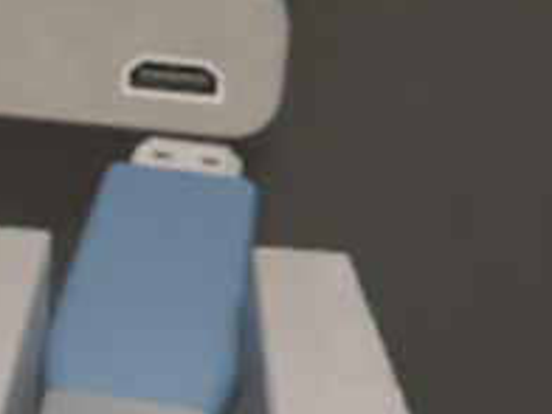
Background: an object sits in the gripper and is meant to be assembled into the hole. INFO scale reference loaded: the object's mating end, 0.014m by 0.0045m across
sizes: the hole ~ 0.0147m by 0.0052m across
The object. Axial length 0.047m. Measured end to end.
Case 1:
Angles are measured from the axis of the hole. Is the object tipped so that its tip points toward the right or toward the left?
Its tip points toward the right.

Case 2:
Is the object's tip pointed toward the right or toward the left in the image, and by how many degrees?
Toward the right, 2.9°

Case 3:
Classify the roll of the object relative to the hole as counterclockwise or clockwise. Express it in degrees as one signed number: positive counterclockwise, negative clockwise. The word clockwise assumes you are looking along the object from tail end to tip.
0.0

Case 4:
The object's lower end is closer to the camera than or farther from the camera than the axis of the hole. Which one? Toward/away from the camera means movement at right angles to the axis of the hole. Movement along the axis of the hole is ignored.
Closer

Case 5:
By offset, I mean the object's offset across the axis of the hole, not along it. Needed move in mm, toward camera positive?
-2 mm

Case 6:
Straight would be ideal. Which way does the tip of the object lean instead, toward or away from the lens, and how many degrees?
Toward the lens, 4.7°

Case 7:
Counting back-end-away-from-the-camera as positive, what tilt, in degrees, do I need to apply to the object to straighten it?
-4.7 degrees

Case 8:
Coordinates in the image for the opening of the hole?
(173, 78)

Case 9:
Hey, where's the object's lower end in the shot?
(188, 156)

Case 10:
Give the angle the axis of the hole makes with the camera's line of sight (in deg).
22.5

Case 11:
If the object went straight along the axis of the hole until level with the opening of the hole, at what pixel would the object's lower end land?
(199, 68)
